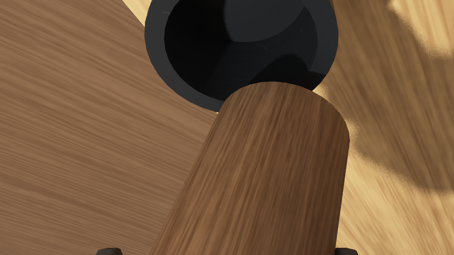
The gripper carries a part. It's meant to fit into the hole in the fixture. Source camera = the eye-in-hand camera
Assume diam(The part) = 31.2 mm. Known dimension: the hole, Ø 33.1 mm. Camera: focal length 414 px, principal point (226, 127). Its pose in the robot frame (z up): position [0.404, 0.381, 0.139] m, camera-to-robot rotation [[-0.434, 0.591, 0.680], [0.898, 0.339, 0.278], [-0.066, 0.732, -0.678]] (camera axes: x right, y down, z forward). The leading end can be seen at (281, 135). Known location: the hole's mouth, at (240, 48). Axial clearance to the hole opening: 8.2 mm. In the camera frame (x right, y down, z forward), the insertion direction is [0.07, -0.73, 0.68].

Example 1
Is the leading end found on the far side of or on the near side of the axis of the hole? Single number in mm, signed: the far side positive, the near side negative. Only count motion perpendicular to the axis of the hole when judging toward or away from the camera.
19
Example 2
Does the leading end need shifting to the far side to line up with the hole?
no
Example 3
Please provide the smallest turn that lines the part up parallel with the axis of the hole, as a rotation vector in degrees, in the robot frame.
[-14, -3, 0]
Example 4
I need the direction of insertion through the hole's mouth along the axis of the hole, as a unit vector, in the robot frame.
[0.00, 0.00, -1.00]
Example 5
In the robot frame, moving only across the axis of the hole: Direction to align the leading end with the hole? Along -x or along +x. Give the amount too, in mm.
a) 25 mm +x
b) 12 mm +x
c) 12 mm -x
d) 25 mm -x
c
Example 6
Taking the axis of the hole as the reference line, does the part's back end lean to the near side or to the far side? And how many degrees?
near side, 4°
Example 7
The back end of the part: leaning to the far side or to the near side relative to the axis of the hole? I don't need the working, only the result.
near side
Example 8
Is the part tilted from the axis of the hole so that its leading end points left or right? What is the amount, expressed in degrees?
right, 13°
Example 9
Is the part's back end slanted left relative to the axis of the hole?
yes
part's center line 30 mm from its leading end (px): (247, 244)
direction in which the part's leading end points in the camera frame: [0.30, -0.66, 0.69]
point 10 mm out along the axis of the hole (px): (237, 78)
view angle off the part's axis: 45°
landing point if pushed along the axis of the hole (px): (280, 111)
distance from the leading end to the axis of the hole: 21 mm
